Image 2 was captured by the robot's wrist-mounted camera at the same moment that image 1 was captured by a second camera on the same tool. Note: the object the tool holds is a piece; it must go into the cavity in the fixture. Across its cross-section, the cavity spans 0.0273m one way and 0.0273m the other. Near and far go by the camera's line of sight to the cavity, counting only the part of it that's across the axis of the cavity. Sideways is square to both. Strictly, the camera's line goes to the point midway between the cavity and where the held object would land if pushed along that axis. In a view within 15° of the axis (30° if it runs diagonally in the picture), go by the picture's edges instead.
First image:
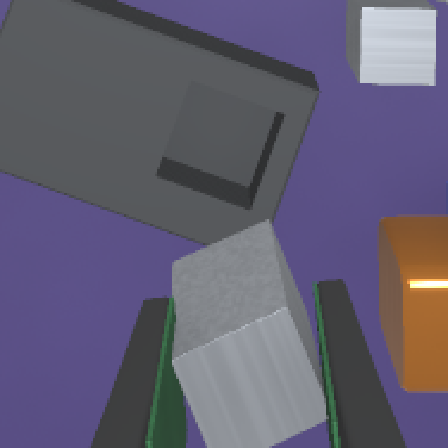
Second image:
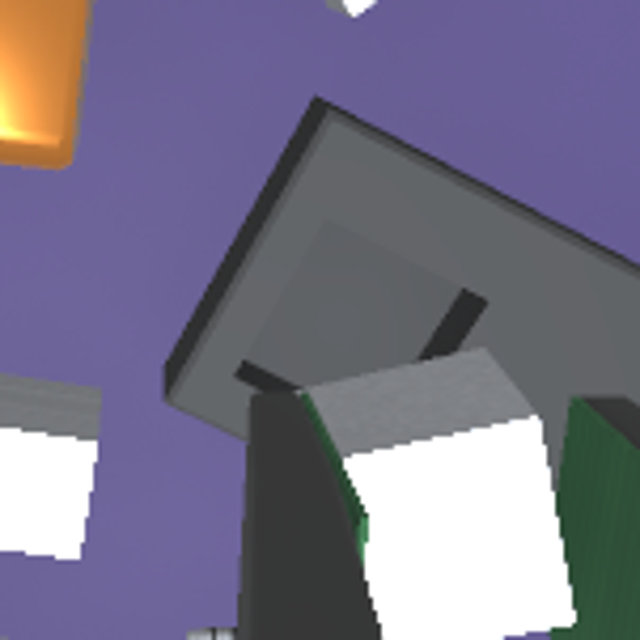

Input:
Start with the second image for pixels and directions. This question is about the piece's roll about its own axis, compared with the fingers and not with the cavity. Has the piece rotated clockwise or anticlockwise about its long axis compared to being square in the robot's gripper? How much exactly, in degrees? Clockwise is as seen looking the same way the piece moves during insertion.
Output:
Anticlockwise, 16°

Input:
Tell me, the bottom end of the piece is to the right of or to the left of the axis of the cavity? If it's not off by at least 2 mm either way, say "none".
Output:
none

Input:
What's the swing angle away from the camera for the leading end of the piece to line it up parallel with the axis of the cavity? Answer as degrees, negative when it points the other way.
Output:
-5

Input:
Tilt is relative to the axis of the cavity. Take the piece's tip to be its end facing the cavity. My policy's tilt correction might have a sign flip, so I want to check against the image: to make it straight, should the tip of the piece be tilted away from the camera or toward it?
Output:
The tip should be tilted toward the camera.

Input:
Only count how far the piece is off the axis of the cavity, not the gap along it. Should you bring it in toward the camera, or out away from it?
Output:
Out away from it

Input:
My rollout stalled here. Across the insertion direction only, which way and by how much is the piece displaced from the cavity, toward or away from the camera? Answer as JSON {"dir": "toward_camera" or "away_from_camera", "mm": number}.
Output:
{"dir": "toward_camera", "mm": 5.8}

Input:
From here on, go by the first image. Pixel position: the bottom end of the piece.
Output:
x=240, y=286

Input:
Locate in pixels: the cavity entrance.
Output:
x=220, y=145

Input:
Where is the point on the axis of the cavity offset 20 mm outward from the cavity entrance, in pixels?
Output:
x=219, y=179

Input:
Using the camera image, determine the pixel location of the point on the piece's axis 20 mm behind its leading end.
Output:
x=250, y=367

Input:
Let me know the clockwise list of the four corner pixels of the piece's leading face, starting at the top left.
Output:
x=172, y=262, x=268, y=218, x=306, y=310, x=211, y=354

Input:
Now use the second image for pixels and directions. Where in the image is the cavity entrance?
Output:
x=358, y=340

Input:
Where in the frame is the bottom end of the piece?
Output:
x=405, y=457

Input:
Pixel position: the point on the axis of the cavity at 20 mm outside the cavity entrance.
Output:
x=382, y=384

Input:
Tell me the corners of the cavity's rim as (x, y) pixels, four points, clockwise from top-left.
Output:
x=326, y=217, x=489, y=301, x=389, y=454, x=232, y=377

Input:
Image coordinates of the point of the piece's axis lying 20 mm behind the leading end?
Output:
x=434, y=527

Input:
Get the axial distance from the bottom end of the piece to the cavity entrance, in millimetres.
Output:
56.1 mm

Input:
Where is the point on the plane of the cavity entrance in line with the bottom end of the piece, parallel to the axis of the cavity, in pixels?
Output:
x=333, y=311

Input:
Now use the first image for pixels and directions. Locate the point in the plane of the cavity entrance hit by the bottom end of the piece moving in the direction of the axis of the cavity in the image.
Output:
x=237, y=159
